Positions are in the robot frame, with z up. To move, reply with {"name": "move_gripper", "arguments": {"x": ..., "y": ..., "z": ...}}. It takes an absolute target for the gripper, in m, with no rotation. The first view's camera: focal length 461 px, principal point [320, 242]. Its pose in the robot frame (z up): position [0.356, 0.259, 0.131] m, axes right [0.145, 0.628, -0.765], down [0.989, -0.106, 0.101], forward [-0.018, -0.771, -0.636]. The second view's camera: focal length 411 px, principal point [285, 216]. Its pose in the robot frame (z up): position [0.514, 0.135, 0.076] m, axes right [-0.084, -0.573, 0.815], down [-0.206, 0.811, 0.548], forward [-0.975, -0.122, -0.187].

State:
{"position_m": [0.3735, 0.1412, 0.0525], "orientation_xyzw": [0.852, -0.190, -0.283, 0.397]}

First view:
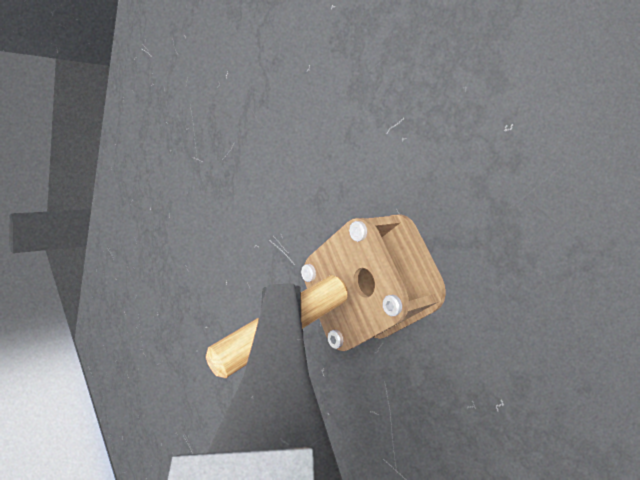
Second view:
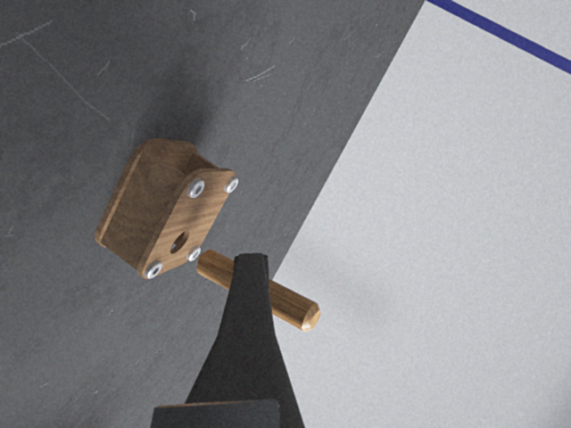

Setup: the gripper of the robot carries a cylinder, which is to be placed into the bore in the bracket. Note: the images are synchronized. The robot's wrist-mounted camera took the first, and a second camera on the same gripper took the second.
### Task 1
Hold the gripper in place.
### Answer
{"name": "move_gripper", "arguments": {"x": 0.3735, "y": 0.1412, "z": 0.0525}}
